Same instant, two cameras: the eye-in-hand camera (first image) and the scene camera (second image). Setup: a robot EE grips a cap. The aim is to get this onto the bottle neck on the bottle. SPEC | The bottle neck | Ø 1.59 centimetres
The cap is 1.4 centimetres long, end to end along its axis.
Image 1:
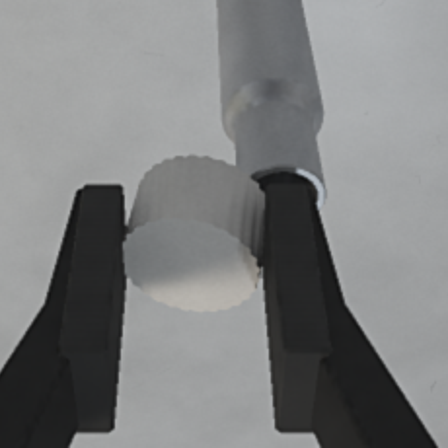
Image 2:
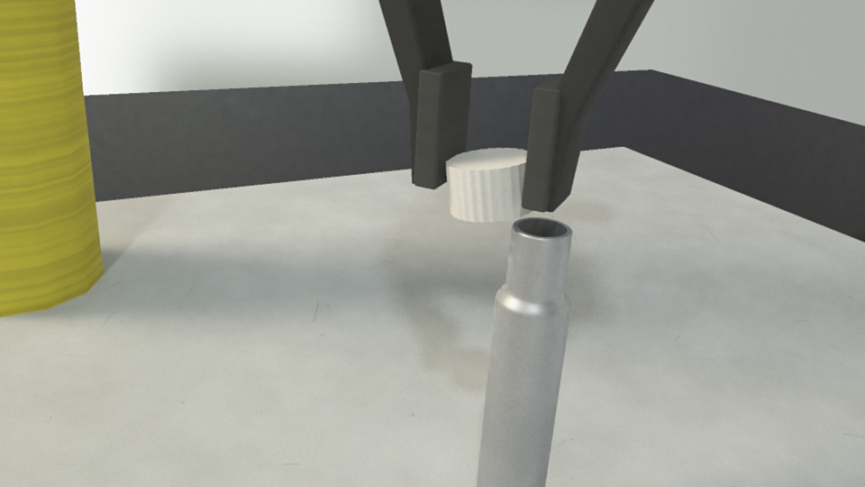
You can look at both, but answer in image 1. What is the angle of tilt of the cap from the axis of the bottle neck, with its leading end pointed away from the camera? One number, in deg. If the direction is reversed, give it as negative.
0

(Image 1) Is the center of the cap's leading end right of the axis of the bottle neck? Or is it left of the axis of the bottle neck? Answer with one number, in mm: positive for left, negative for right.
14.3

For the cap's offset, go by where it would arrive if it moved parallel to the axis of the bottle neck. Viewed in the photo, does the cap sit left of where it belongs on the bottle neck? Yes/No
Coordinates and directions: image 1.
Yes

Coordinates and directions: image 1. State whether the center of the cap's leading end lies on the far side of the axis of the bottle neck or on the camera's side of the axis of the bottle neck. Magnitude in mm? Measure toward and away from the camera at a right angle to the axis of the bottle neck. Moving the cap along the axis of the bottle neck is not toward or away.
2.1 mm to the camera's side

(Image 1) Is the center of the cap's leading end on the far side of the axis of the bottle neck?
No

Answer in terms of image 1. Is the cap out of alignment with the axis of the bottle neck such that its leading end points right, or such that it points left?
Right

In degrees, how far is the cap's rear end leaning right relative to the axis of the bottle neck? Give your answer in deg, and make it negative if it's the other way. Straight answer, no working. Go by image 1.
-10
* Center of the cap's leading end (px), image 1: (202, 202)
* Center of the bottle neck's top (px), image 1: (282, 197)
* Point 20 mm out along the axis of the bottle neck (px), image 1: (293, 292)
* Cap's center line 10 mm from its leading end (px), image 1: (192, 248)
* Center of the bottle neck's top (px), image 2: (542, 227)
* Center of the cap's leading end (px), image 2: (493, 208)
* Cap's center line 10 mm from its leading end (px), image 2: (490, 172)
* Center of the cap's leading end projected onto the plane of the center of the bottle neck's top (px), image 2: (492, 215)
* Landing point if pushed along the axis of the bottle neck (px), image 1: (202, 193)

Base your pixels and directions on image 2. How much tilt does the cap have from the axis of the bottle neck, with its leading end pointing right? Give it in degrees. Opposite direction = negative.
9
